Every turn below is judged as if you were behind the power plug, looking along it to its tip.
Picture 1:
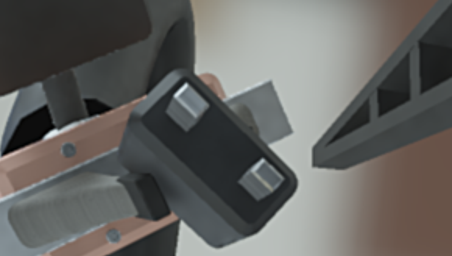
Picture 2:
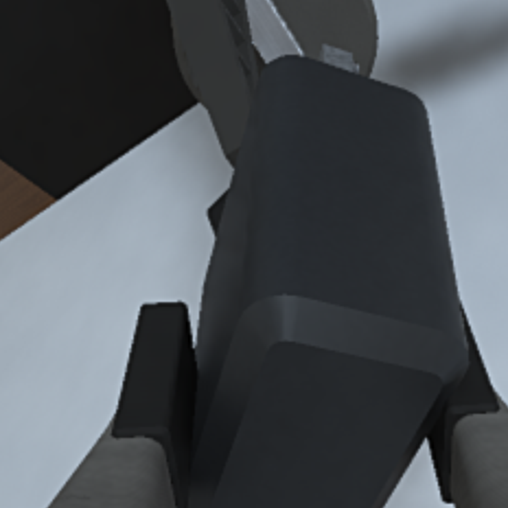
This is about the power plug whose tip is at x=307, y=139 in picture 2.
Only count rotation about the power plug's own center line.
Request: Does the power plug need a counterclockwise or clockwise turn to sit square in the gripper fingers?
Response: Counterclockwise

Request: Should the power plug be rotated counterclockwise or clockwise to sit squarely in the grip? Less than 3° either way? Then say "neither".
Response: Counterclockwise
